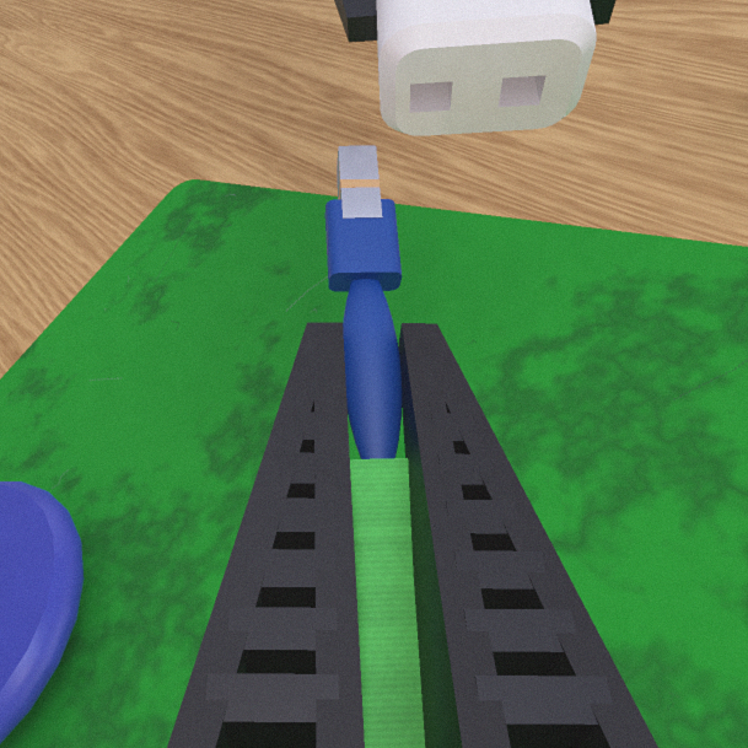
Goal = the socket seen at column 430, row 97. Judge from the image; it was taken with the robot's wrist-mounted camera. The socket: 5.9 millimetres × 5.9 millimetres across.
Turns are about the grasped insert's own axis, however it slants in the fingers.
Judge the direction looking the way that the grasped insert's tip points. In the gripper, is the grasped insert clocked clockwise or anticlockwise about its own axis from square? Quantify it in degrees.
Clockwise, 1°
